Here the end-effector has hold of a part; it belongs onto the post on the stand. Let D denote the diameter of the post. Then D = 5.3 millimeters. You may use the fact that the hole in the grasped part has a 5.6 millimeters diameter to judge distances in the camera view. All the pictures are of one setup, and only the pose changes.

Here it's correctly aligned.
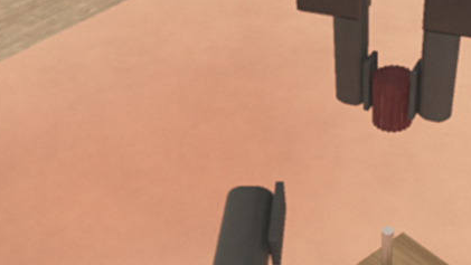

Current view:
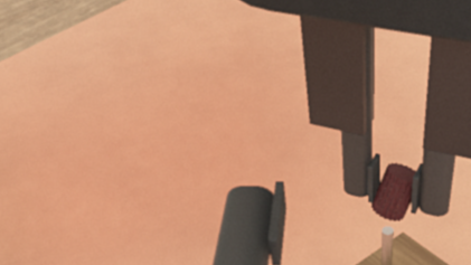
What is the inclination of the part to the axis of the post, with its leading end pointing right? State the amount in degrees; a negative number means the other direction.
-19
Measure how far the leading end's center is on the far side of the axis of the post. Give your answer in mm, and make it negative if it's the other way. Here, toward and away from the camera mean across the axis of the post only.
-1.2
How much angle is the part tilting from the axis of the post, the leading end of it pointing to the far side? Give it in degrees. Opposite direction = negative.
-13
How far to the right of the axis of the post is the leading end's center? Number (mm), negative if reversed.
-0.4
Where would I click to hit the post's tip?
[387, 230]

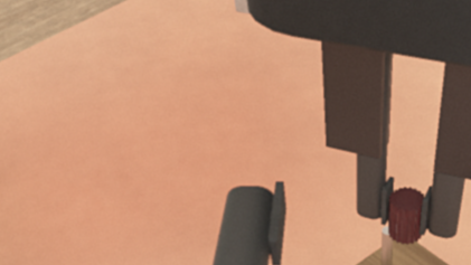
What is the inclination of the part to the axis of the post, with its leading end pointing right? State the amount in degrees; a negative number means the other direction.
0
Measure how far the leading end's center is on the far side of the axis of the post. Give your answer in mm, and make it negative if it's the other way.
-3.4
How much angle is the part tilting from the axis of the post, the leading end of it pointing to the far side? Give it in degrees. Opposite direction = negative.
0
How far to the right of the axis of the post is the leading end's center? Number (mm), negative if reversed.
7.7
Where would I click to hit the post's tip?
[387, 230]

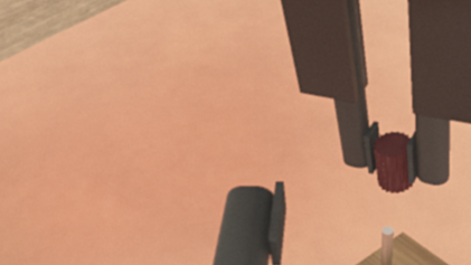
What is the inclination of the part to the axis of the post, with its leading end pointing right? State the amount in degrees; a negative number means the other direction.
5
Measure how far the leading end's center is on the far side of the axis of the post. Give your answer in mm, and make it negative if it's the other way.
-1.5
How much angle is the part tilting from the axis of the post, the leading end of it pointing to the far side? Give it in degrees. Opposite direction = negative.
5
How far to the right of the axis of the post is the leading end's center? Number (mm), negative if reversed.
2.6
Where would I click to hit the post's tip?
[387, 230]

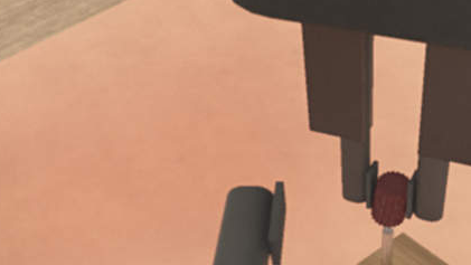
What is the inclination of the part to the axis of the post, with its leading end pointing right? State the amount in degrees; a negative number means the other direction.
-8
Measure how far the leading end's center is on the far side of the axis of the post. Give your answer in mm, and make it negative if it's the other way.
1.5
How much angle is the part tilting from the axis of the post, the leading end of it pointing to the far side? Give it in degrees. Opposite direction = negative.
4
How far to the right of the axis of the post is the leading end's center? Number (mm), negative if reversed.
-0.3
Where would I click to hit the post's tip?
[387, 230]

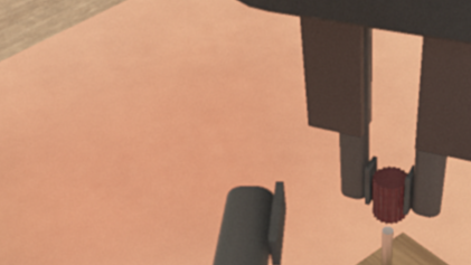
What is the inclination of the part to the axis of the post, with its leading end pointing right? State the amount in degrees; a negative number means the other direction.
0
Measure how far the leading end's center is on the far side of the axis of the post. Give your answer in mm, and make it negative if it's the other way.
1.5
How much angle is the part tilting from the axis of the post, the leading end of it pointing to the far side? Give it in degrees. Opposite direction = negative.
0
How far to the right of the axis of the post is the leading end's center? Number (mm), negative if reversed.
0.5
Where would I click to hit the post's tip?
[387, 230]

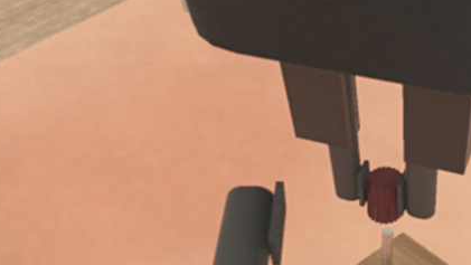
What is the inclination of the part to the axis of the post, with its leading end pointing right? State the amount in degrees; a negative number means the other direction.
0
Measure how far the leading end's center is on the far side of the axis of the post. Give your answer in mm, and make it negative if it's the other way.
0.6
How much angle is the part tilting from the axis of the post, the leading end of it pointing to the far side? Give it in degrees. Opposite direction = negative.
0
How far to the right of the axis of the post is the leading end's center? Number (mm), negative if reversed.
-1.7
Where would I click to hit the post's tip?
[387, 230]

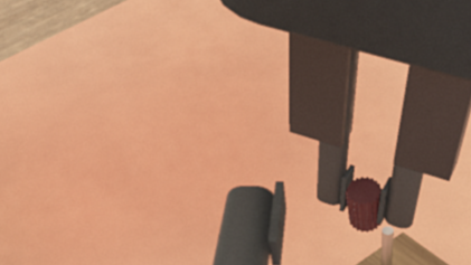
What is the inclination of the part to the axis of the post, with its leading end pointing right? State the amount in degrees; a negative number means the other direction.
2
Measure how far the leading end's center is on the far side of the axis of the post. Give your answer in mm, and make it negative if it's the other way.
3.4
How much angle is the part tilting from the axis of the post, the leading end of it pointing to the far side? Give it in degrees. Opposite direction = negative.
9
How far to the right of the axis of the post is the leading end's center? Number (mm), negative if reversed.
-9.8
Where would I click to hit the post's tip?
[387, 230]
